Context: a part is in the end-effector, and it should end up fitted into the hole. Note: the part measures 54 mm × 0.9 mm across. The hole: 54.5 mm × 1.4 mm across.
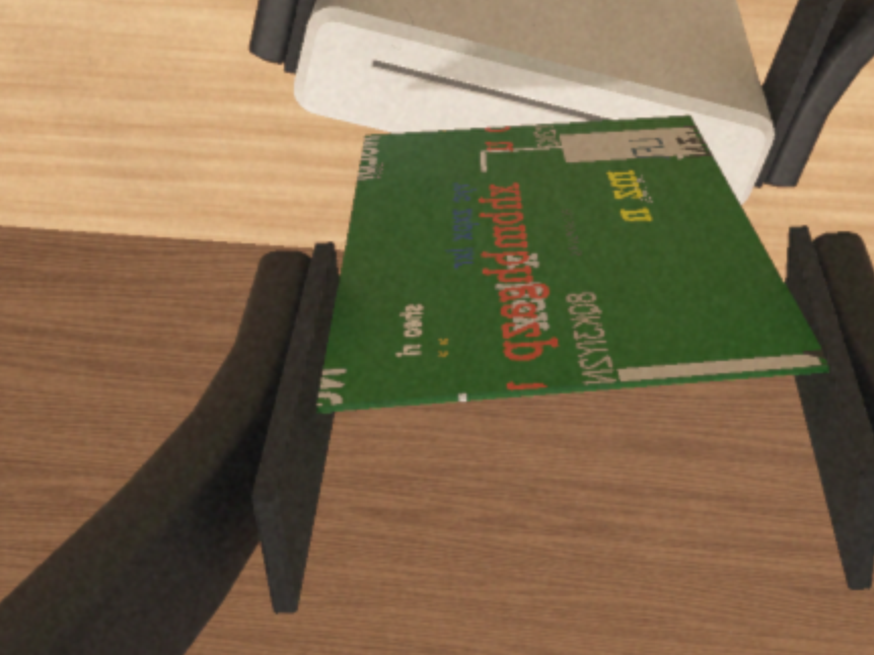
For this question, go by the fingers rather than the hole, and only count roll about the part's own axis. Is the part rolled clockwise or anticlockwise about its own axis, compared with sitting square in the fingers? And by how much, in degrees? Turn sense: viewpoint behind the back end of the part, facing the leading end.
0°
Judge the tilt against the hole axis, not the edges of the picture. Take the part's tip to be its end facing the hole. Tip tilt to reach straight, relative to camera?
13° toward the camera.
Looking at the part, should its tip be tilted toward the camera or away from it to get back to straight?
toward
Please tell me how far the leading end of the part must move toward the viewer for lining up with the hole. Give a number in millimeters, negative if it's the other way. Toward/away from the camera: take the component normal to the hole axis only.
-2.6
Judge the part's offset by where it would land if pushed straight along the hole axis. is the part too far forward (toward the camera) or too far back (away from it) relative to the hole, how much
too far forward, 2.6 mm
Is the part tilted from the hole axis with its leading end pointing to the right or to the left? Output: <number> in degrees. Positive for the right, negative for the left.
-4
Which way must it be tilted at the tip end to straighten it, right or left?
right
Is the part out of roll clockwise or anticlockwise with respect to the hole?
anticlockwise
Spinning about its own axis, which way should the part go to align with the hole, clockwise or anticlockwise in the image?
It should go clockwise.
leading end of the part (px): (529, 126)
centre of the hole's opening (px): (525, 101)
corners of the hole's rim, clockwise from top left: (379, 61), (668, 134), (666, 140), (377, 68)
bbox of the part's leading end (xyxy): [373, 114, 682, 139]
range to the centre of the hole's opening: 23.4 cm
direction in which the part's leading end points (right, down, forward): [-0.11, -0.29, 0.95]
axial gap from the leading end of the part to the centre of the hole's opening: 12.7 mm
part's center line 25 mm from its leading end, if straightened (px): (528, 213)
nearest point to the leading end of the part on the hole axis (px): (524, 140)
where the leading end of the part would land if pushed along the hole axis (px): (530, 88)
